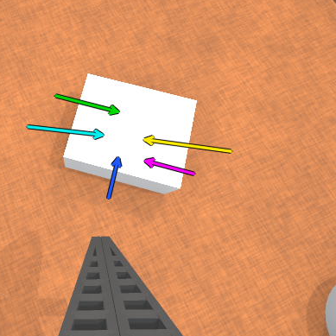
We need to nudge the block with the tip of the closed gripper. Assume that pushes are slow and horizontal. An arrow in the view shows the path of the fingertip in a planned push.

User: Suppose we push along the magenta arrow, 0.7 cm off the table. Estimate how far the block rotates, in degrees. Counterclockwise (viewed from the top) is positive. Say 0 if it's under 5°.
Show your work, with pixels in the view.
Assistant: The push goes from (193, 173) to (145, 161).
In the view, it goes mostly left.
The center of mass is at (127, 135). Projected to the push's height, it's at (124, 139).
The push's line passes below the center of mass.
Pushing left, below the center of mass, turns it clockwise.
Answer: -14
